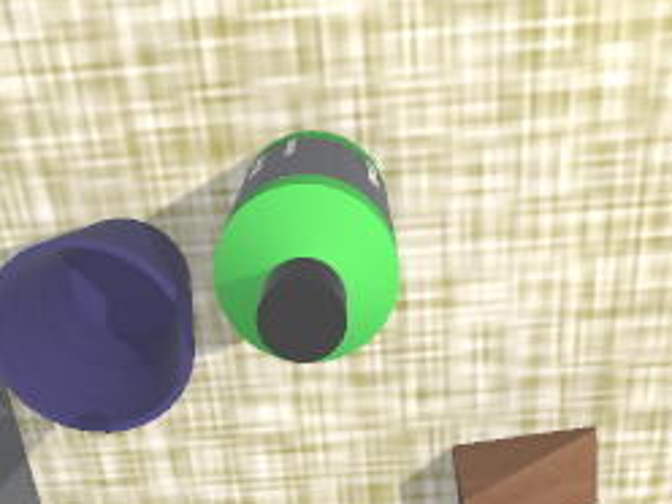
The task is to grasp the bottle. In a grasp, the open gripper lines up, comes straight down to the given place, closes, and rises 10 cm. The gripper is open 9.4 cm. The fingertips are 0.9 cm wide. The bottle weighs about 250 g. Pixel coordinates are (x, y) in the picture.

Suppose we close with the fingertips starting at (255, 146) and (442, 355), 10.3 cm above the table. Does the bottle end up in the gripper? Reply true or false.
false
